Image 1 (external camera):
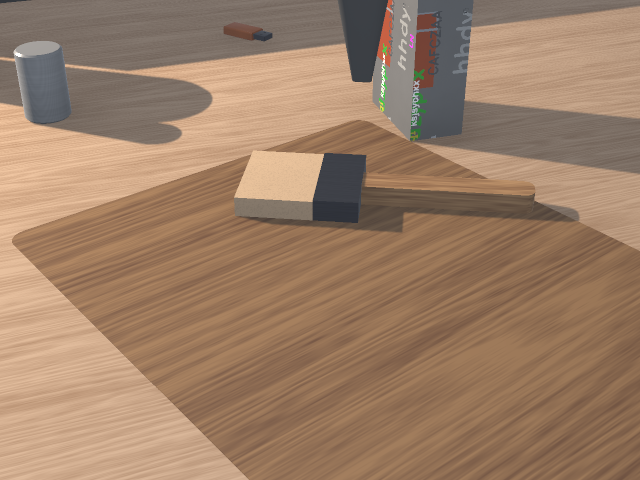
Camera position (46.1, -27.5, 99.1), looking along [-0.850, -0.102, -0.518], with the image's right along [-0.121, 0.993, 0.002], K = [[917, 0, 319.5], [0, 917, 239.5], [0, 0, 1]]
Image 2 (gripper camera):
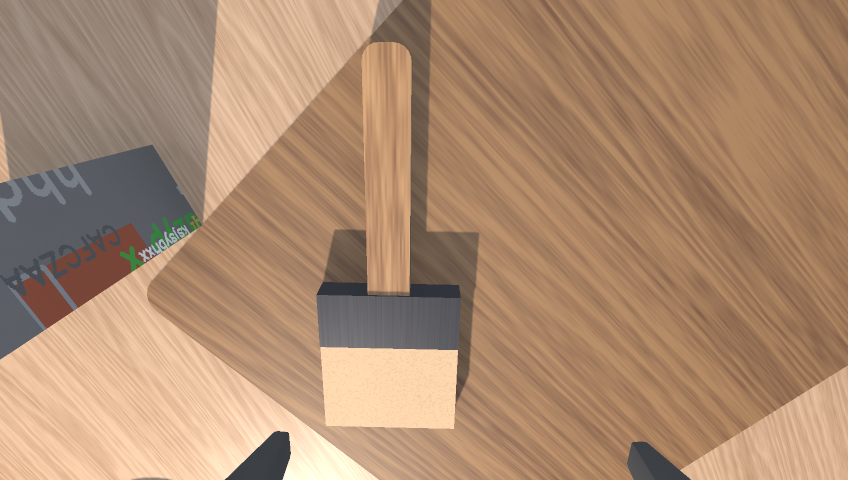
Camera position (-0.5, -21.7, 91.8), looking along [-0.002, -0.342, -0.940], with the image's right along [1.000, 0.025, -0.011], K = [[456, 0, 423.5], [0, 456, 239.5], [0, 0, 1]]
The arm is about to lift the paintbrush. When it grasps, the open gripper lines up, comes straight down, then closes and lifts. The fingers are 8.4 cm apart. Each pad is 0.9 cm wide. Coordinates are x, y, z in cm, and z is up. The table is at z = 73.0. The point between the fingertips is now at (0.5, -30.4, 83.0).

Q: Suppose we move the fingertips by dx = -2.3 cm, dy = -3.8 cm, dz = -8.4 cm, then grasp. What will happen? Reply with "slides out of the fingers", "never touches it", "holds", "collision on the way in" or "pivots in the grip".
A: never touches it

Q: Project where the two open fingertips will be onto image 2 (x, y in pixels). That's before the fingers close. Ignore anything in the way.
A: (298, 366) and (484, 372)

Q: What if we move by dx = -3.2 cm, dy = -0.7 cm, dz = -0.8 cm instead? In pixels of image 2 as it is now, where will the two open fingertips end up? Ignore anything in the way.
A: (181, 436) and (492, 445)

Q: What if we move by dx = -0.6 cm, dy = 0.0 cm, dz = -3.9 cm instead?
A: (306, 352) and (562, 360)

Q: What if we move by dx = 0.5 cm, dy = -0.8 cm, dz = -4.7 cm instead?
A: (345, 359) and (584, 366)
